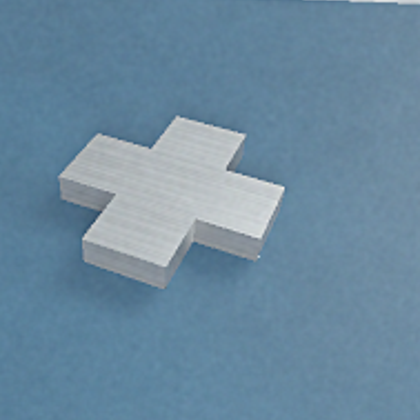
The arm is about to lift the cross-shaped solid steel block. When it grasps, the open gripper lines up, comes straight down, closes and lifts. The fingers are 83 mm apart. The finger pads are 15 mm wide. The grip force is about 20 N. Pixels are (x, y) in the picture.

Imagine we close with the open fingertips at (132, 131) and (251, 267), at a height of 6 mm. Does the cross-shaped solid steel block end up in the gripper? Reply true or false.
true
